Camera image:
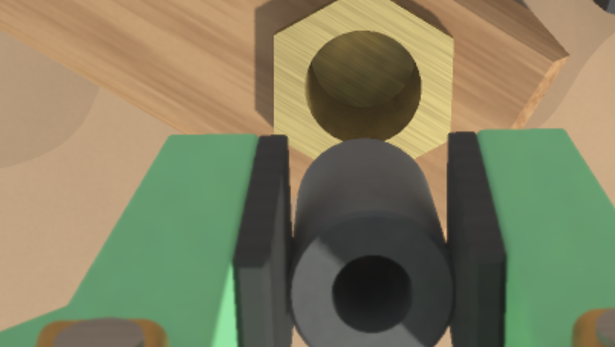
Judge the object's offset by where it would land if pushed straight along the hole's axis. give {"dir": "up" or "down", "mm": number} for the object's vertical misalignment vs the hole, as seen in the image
{"dir": "down", "mm": 1}
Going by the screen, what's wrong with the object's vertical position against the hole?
It's low
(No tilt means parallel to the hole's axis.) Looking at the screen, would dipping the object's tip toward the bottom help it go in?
No
